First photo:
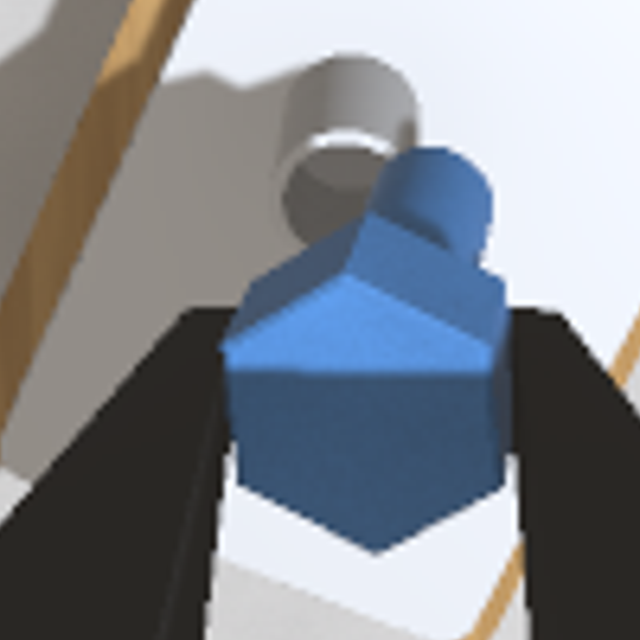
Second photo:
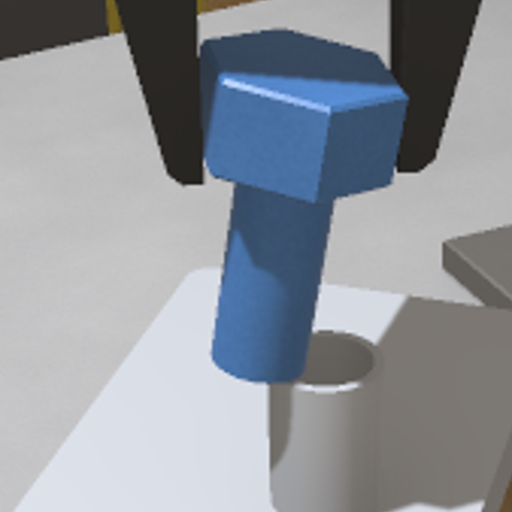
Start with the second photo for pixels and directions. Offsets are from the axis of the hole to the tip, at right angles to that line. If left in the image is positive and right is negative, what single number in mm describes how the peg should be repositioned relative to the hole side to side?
-8 mm

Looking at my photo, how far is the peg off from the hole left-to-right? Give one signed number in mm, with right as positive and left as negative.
-8 mm

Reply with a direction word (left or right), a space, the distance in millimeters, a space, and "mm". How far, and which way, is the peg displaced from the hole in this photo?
left 8 mm

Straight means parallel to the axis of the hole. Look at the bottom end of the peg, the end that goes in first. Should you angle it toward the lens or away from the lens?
away

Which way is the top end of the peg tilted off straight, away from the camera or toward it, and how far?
Away from the camera, 2 degrees

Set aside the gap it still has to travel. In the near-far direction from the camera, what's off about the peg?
It's too near the camera.

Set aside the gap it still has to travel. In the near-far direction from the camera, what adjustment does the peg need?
Move it farther from the camera.

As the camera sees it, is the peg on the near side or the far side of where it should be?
the near side

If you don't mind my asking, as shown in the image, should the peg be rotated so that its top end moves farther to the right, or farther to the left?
Its top end should move 9° farther to the left.

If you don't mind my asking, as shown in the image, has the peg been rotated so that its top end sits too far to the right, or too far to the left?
Its top end sits 9° too far to the right.
